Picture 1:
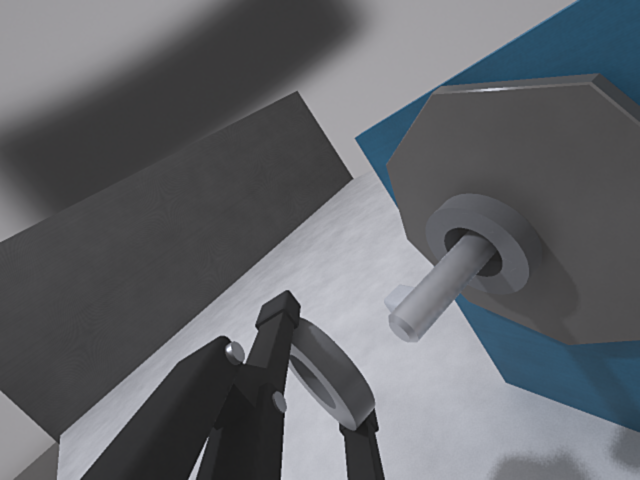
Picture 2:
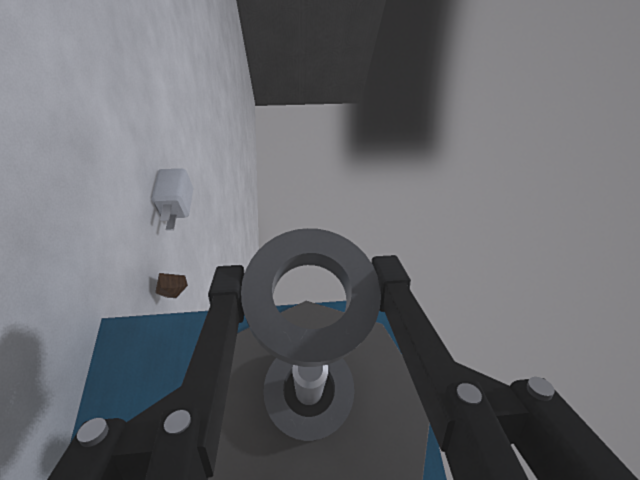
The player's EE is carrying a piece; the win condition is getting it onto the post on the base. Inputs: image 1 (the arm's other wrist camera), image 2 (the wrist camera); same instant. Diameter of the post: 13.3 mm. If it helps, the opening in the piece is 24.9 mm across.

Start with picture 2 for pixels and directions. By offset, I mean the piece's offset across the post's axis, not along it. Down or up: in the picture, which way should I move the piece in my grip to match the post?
down
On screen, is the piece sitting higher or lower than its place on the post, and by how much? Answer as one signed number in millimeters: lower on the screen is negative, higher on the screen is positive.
+18.0 mm
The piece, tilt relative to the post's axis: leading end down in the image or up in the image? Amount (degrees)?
4 degrees up
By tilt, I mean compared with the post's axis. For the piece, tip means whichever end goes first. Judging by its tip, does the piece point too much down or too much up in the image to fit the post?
up
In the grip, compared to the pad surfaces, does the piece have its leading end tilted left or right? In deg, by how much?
3 degrees left
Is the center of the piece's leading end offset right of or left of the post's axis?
left
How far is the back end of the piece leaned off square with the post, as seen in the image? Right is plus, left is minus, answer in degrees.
4°
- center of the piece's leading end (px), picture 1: (330, 361)
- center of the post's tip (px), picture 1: (399, 332)
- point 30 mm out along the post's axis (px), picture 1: (340, 397)
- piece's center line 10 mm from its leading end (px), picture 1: (311, 381)
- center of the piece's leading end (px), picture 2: (309, 299)
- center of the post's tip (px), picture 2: (310, 368)
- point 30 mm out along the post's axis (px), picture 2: (311, 347)
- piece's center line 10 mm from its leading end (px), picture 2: (312, 289)
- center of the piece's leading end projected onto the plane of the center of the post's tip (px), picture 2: (309, 320)
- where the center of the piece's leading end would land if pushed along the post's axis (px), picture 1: (369, 321)
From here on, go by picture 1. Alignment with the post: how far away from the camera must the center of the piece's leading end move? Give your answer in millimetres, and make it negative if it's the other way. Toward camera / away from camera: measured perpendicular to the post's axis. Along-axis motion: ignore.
-14.7
